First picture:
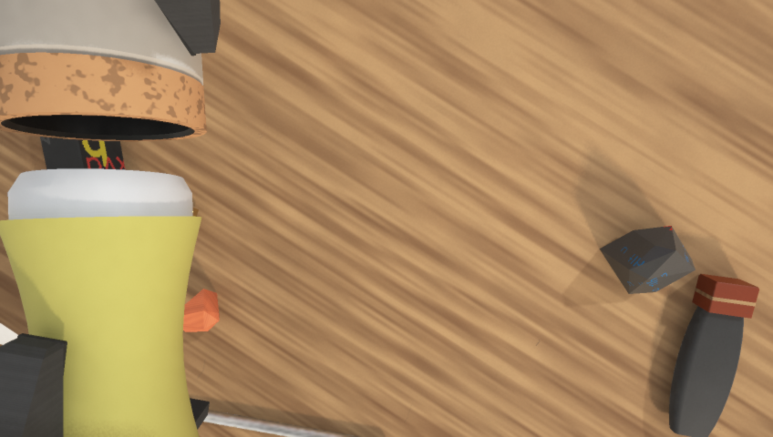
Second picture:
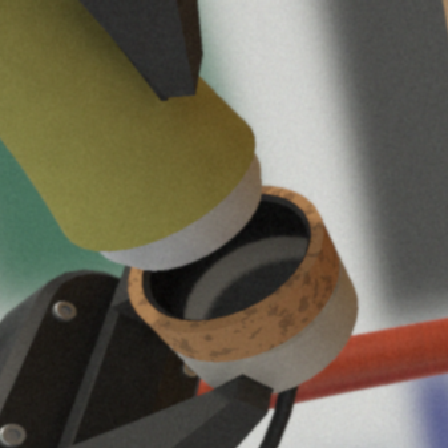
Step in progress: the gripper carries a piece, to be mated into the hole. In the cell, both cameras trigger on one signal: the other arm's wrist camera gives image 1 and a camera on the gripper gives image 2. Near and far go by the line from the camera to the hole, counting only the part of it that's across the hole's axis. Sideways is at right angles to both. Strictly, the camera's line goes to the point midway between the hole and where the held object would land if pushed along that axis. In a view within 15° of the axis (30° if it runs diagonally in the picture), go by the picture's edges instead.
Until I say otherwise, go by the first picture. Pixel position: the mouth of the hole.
x=108, y=129
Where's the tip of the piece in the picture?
x=109, y=177
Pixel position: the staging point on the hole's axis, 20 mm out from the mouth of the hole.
x=116, y=225
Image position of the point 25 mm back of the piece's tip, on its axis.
x=112, y=300
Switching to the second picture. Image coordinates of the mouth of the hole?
x=226, y=252
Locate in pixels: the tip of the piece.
x=189, y=211
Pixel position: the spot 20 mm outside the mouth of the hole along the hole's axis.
x=170, y=169
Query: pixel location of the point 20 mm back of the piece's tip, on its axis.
x=112, y=117
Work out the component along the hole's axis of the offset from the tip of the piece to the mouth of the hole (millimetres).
10.1 mm
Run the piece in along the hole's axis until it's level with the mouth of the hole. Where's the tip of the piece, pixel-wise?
x=216, y=250
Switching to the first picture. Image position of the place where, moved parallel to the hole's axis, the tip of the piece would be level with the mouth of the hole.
x=104, y=127
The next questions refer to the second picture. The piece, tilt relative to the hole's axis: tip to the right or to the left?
Right
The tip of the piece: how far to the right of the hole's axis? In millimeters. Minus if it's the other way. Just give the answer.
-1.4
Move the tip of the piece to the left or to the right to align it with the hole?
Right
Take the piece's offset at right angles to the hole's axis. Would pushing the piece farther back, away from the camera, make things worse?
Yes
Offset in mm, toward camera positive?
-2.0 mm
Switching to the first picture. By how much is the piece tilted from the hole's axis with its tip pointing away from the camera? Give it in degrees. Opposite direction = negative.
4
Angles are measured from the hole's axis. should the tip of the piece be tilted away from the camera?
no
